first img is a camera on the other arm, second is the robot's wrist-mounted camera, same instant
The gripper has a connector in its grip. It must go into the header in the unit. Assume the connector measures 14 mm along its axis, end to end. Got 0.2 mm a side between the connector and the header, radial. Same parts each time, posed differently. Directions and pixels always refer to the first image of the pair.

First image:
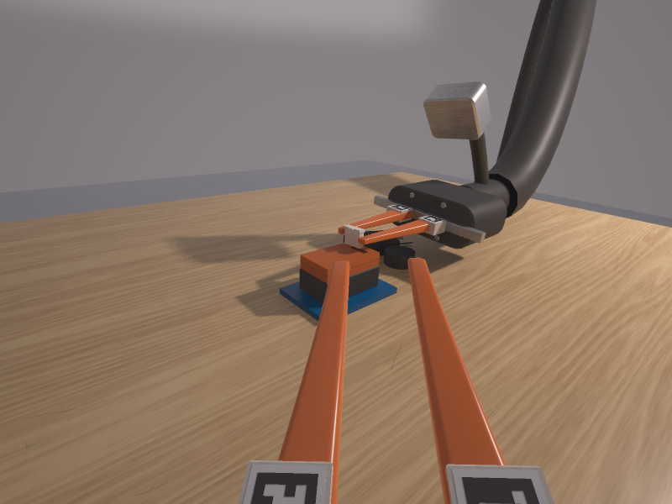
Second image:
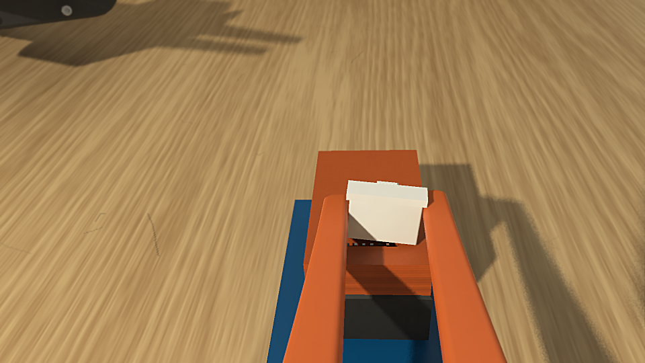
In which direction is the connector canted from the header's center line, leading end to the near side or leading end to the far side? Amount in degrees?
Near side, 3.5 degrees

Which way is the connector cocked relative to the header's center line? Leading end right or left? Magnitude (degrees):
Right, 3.2 degrees
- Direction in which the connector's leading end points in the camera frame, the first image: [0.01, 0.95, 0.32]

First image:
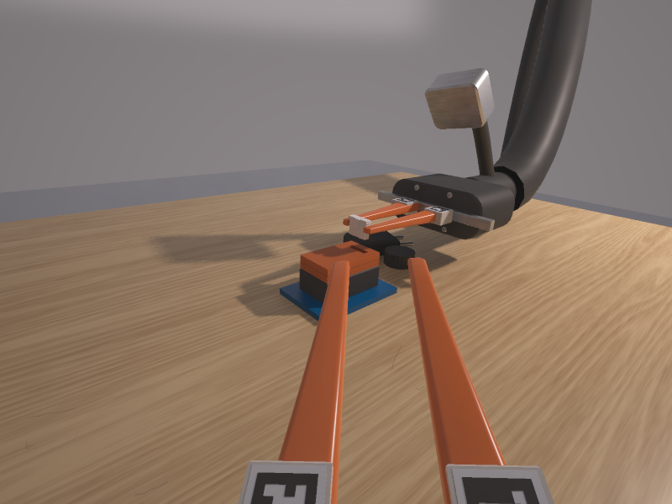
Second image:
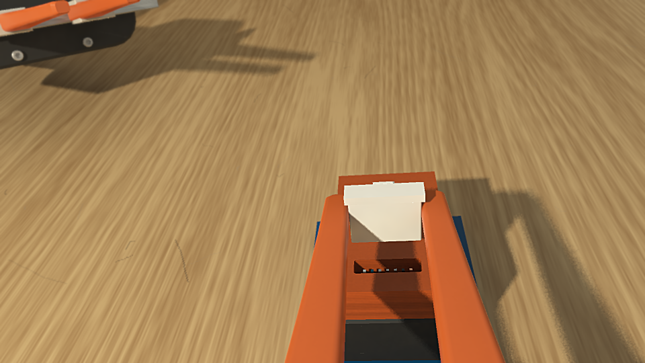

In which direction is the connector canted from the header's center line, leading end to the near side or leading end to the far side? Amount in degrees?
0.0 degrees

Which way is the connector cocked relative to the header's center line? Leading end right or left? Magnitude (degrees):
0.0 degrees
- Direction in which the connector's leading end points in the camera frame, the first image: [-0.04, 0.92, 0.38]

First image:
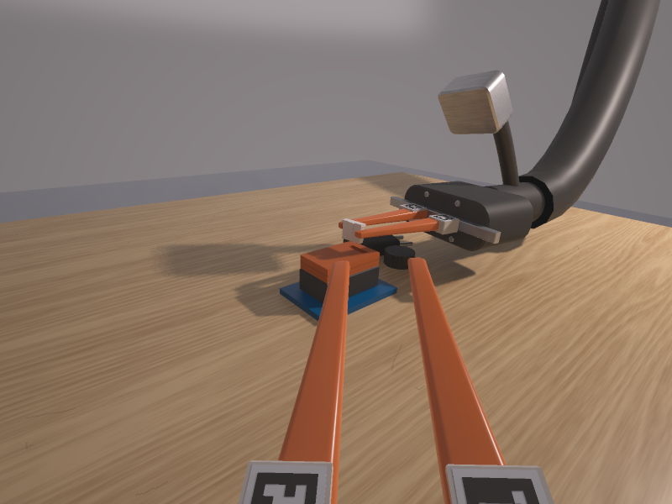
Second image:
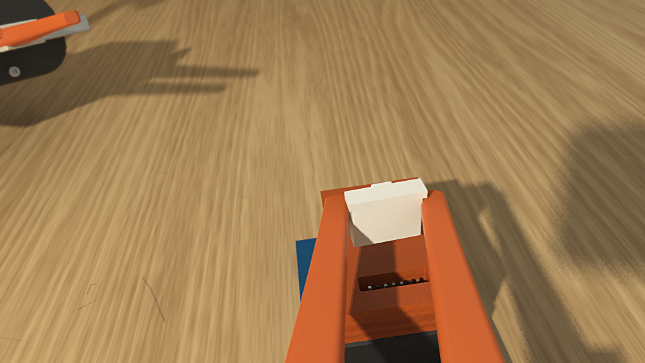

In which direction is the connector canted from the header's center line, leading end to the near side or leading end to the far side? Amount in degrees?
Near side, 3.6 degrees

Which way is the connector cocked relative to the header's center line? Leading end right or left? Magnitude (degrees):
Left, 1.0 degrees
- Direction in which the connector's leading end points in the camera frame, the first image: [-0.06, 0.94, 0.32]
